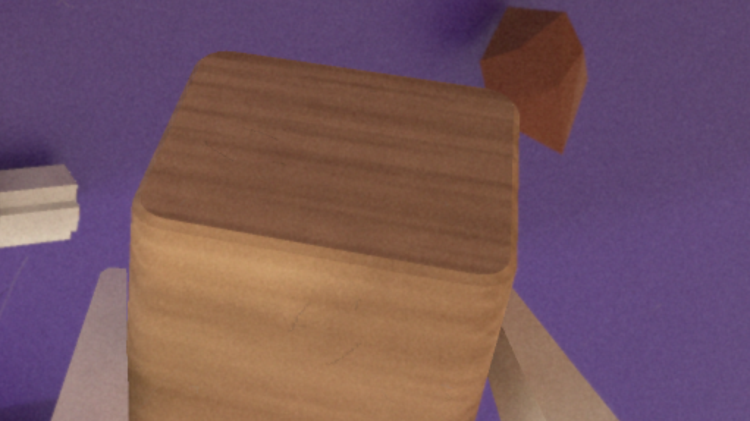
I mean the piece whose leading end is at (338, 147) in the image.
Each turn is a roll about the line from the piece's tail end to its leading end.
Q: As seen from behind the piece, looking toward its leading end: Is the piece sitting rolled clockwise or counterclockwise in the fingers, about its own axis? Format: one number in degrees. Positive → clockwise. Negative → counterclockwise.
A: -15
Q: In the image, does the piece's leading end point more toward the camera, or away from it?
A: toward
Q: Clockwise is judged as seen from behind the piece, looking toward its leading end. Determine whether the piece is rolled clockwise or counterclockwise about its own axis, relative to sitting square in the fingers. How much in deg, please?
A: 15° counterclockwise
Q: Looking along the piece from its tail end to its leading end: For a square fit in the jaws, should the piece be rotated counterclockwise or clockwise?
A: clockwise
